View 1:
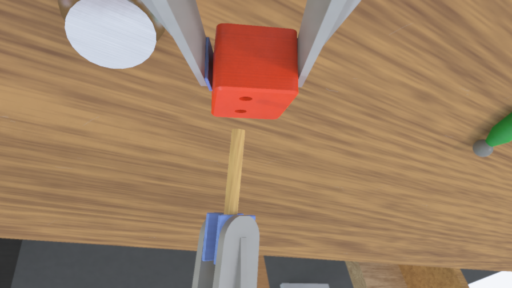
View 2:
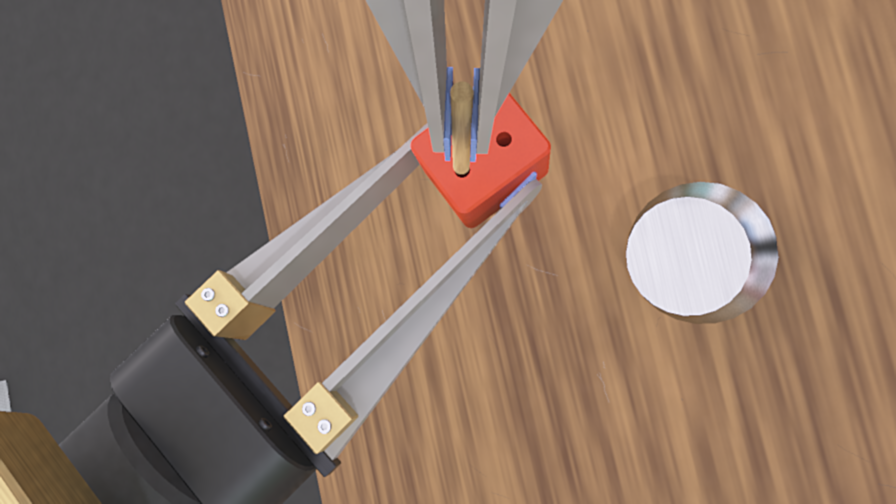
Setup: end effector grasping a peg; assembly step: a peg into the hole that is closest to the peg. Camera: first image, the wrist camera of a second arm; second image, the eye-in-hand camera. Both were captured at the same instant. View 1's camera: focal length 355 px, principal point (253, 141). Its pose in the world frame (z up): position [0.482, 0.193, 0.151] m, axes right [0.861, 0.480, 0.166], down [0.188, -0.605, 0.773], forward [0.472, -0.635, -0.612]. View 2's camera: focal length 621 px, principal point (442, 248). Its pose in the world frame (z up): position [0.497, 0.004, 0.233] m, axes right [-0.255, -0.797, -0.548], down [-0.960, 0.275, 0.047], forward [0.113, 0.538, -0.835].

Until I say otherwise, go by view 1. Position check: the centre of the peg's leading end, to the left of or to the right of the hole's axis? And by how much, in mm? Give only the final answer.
left, 2.8 mm
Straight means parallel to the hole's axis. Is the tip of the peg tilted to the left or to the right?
The tip is tilted to the right.
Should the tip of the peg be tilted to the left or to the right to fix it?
The tip should be tilted to the left.
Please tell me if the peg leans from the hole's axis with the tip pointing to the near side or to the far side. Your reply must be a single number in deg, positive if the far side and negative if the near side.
-4
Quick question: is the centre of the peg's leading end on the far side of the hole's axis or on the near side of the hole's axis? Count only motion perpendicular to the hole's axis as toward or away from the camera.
near side
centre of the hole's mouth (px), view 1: (245, 98)
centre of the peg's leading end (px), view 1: (238, 130)
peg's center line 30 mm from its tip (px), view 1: (231, 204)
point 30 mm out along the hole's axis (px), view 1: (245, 170)
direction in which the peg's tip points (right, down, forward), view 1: [0.09, -0.99, 0.14]
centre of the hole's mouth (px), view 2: (462, 170)
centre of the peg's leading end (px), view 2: (461, 166)
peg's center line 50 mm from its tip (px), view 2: (461, 108)
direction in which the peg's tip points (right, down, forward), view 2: [0.03, 0.16, 0.99]
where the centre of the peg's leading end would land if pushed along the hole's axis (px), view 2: (465, 177)
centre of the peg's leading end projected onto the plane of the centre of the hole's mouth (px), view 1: (239, 97)
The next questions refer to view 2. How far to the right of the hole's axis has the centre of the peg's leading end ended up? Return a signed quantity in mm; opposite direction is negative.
0.2
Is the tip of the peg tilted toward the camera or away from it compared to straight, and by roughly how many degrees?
Away from the camera, 3°
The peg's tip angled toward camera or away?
away
